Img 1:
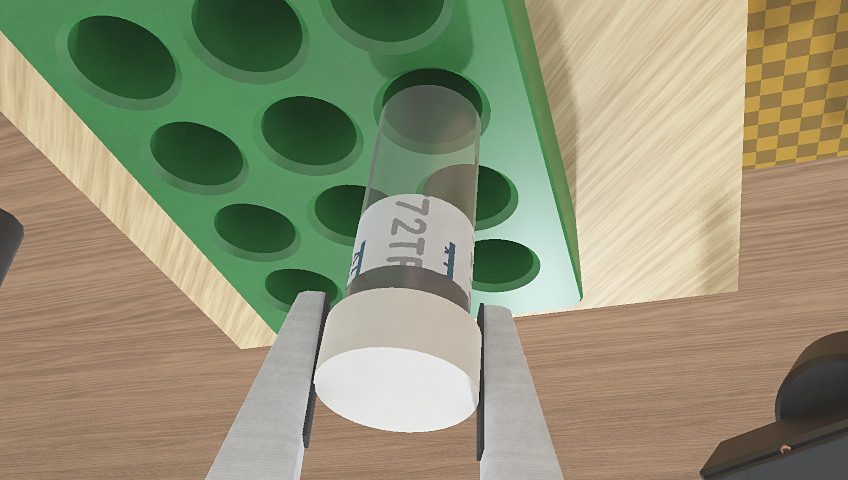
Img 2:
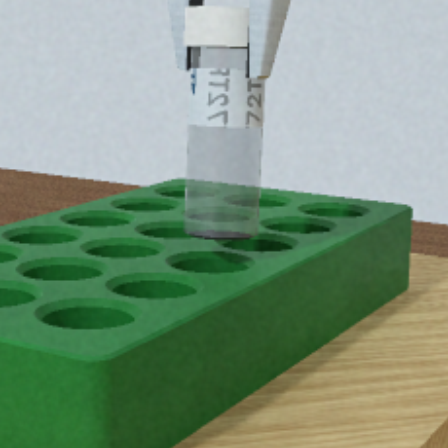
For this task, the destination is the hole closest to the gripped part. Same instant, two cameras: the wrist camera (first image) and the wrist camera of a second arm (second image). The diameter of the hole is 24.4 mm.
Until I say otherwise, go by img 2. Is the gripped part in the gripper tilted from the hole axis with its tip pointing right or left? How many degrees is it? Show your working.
Tip at [220, 235]
50 mm back along its center line: [227, 75]
If it were straight, that would be at [224, 75]
The difference has a component of 3.7 px right
At about 3.26 px/mm, that's 3.7 / 3.26 = 1.1 mm
Its tail end leans asin(1.1 / 50) = 1° that way, so its tip points left
Answer: left, 1 deg
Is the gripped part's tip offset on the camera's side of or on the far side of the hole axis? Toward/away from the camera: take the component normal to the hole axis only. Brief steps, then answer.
Img 2: tip at [220, 235], hole at [210, 261]
Img 1: tip at [430, 123], hole at [431, 113]
Let g be the gap along the axis, d the offset away from img 2's camera, and s the offset to the right in img 2
s ≈ 3.1 mm
In img 2 it looks 8.3 mm out along the axis: 0.97 g + 0.25 d = 8.3
In img 1 it looks -0.1 mm across the axis (right is positive): -0.75 d + 0.67 s = -0.1
Solving: g = 7.8 mm, d = 2.9 mm
Answer: far side
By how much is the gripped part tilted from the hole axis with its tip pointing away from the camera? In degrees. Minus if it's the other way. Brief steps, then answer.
If it were straight, the gripped part would be seen about 77° from end-on
It's seen about 81° from end-on
Its tail end leans 81 - 77 = 4° away from the camera, so its tip points towards the camera
Answer: -4
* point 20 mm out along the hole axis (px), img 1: [427, 174]
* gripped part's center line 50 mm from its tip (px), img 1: [408, 297]
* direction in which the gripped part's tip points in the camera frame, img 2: [-0.04, 0.99, 0.11]
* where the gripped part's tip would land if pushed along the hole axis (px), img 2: [220, 259]
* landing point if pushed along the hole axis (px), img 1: [432, 100]
